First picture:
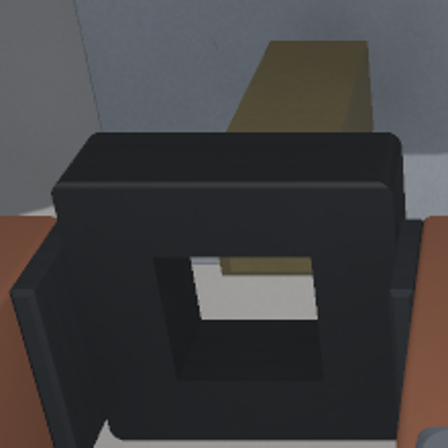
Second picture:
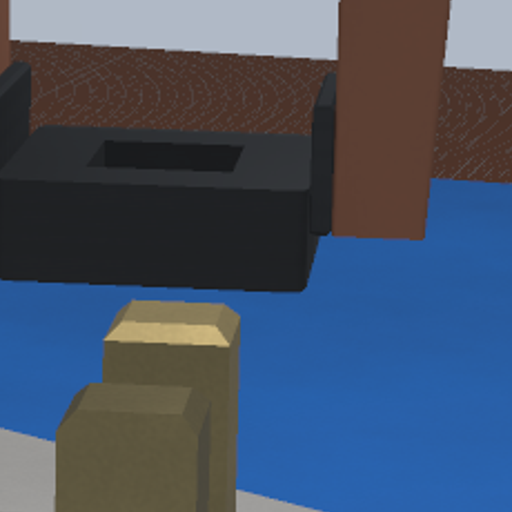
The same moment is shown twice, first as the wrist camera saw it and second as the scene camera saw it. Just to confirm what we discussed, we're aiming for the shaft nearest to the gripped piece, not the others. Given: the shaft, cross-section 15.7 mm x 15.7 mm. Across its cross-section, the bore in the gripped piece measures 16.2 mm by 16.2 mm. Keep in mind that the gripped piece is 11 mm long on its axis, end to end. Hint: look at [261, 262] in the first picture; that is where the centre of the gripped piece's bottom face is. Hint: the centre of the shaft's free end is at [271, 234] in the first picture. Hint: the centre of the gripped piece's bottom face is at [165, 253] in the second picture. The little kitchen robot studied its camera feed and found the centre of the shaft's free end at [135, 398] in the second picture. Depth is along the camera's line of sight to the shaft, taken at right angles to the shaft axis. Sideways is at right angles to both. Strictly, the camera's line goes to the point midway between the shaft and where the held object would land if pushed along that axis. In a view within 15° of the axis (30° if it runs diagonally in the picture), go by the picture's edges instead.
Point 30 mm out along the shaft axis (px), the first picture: [218, 383]
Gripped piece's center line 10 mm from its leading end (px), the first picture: [243, 314]
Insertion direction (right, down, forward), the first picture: [0.00, -0.52, 0.85]
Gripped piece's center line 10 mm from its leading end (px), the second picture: [166, 166]
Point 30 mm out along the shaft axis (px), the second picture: [139, 135]
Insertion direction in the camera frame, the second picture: [-0.02, 0.97, 0.22]
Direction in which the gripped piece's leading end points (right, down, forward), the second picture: [-0.02, 0.97, 0.22]
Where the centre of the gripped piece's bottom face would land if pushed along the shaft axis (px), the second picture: [162, 386]
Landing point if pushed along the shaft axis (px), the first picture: [285, 195]

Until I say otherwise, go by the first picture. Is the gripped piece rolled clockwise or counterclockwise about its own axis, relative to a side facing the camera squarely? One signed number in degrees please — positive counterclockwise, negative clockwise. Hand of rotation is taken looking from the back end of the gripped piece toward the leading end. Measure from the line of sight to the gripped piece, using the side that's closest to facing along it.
22

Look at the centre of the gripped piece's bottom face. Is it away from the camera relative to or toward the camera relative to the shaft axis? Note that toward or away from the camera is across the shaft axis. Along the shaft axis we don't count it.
Toward

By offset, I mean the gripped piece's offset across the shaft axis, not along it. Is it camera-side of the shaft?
Yes.

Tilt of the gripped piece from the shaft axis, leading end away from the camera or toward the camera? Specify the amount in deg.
0°
